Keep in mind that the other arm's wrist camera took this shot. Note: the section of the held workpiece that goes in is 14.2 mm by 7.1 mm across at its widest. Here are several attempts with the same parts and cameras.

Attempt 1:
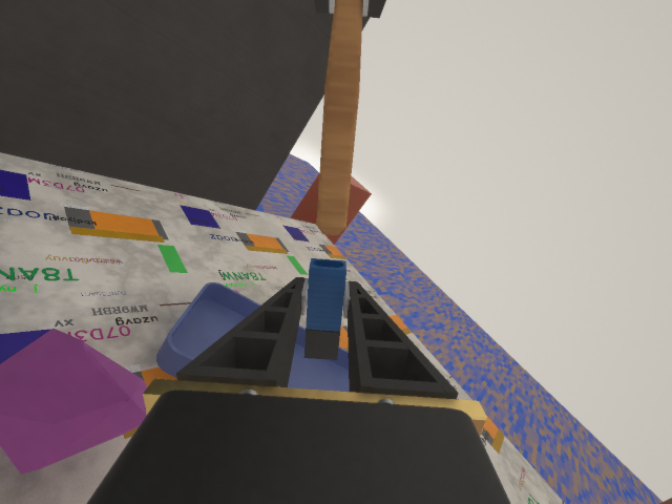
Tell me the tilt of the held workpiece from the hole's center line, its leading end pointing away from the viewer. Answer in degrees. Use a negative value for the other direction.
0
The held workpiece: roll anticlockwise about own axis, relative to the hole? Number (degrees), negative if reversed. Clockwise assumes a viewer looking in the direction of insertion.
0
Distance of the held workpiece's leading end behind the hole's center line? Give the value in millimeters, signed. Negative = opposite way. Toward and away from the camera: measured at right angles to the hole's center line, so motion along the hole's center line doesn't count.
0
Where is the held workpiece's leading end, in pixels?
(330, 233)
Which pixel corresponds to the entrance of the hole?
(328, 263)
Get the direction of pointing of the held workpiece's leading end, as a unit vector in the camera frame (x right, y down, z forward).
[-0.08, 0.93, 0.36]

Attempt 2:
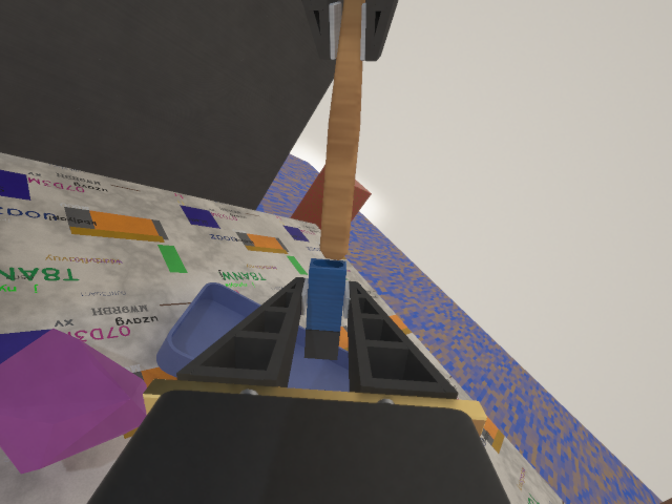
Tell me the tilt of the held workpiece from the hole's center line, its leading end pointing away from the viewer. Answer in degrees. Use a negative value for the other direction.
-4
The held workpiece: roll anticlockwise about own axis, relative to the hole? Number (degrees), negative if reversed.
-13
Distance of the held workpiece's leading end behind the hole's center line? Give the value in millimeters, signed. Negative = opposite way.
0
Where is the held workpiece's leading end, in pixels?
(333, 258)
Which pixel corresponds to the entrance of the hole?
(328, 263)
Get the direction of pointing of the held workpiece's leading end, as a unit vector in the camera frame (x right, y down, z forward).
[-0.08, 0.95, 0.30]

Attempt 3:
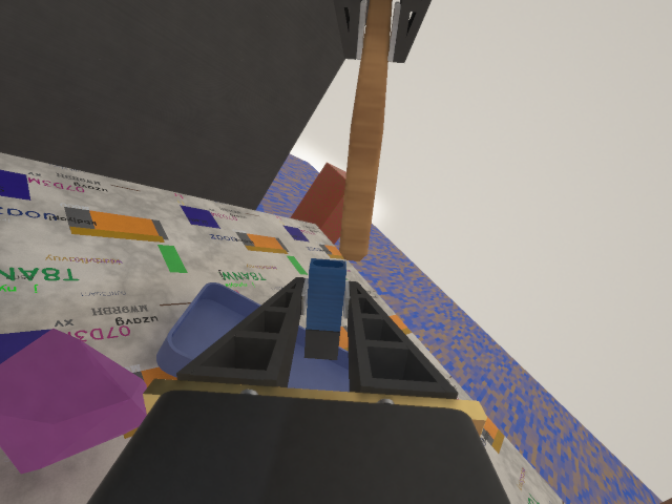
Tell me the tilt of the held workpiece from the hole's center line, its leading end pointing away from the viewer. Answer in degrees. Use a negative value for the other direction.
0
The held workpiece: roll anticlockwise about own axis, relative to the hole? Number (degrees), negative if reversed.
-5
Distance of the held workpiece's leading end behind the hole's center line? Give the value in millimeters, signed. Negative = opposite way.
+2
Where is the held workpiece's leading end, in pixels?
(352, 259)
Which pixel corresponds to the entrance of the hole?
(328, 263)
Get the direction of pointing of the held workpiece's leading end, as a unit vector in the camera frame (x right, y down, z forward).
[-0.08, 0.93, 0.36]

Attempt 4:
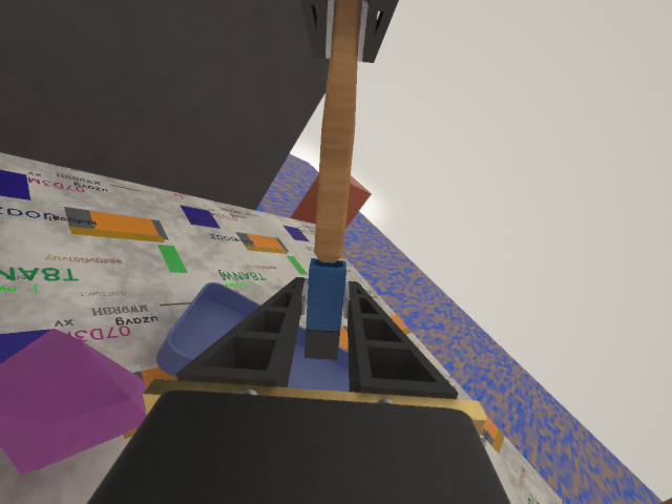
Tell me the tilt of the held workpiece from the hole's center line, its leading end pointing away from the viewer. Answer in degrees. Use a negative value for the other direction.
0
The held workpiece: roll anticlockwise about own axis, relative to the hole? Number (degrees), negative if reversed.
0
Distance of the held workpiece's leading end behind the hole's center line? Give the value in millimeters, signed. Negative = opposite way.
0
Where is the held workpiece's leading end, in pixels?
(327, 260)
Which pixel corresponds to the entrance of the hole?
(328, 263)
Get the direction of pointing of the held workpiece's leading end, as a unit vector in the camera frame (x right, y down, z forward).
[-0.08, 0.93, 0.36]

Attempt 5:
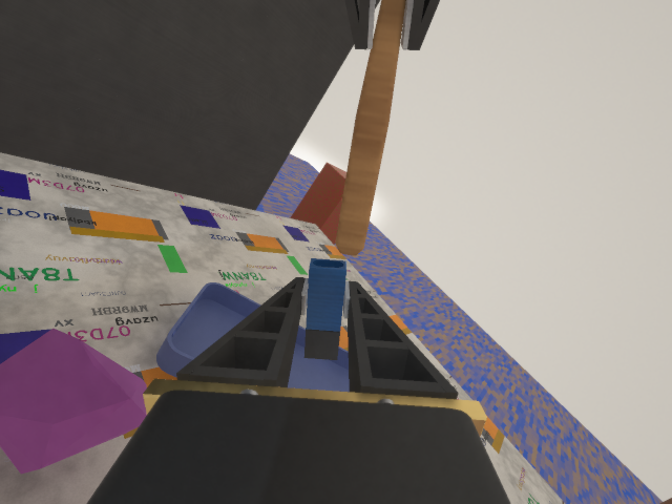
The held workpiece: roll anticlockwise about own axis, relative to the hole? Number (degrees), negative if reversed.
-5
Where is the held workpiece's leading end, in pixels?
(348, 253)
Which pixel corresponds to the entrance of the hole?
(328, 263)
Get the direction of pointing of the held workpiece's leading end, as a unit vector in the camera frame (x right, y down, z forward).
[-0.15, 0.92, 0.36]

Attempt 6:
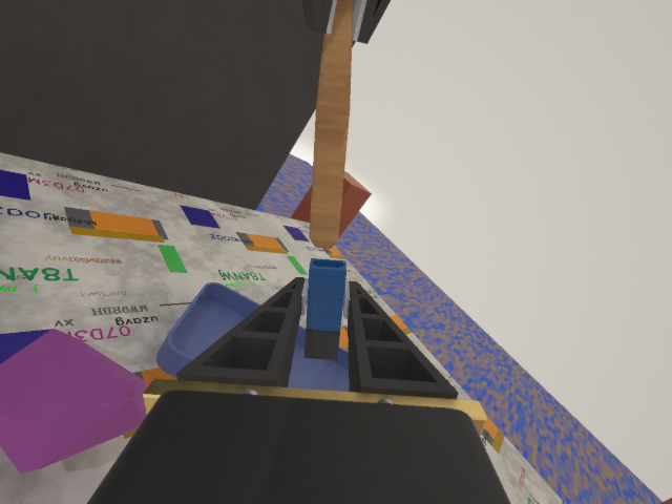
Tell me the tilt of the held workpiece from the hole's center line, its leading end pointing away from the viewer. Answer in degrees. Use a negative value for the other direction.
0
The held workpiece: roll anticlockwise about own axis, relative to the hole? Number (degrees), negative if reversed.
-5
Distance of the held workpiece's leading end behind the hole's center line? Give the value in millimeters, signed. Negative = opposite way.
0
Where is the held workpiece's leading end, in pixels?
(323, 246)
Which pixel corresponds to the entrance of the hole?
(328, 263)
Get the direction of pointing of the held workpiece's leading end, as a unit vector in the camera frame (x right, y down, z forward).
[-0.08, 0.93, 0.36]

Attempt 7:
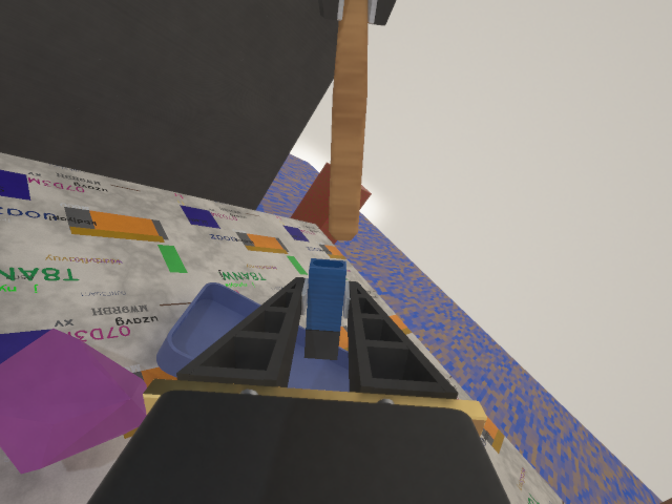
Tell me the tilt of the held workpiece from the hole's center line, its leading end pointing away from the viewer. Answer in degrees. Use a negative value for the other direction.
0
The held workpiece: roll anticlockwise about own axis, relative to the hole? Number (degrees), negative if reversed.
-3
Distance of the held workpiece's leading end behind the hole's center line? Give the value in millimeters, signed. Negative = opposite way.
0
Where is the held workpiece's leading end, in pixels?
(342, 239)
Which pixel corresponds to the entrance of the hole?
(328, 263)
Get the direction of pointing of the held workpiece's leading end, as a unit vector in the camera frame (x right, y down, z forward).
[-0.04, 0.93, 0.37]

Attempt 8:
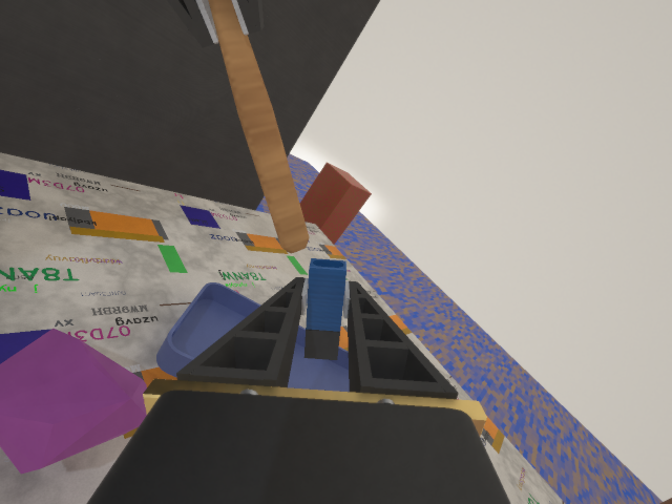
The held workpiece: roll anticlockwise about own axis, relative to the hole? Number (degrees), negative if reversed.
+30
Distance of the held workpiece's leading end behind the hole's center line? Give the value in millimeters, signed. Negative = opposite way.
-4
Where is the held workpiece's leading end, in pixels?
(297, 249)
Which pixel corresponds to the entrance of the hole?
(328, 263)
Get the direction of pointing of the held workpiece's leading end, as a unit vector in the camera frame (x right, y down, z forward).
[0.23, 0.90, 0.36]
